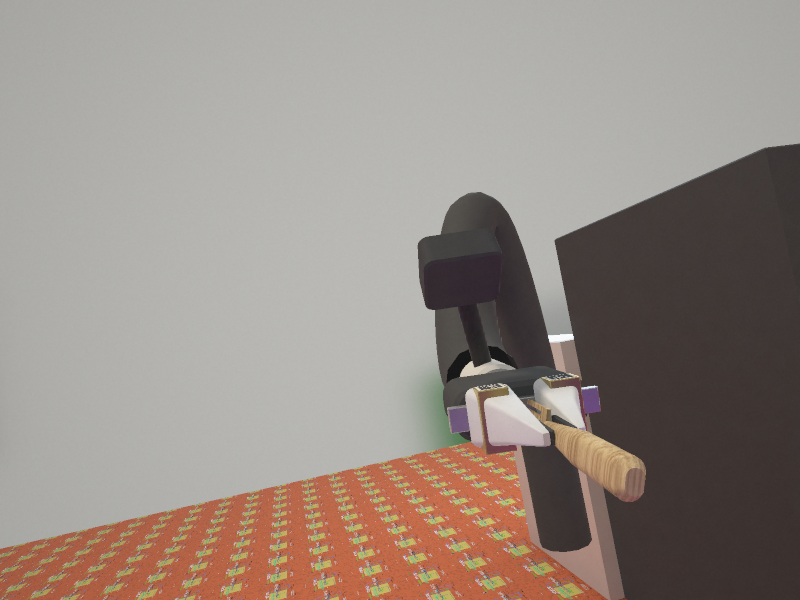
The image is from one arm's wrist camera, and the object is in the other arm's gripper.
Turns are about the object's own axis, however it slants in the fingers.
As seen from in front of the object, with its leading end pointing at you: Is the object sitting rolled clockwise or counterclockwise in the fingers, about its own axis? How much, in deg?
clockwise, 15°
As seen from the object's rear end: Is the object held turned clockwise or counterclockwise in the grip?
counterclockwise
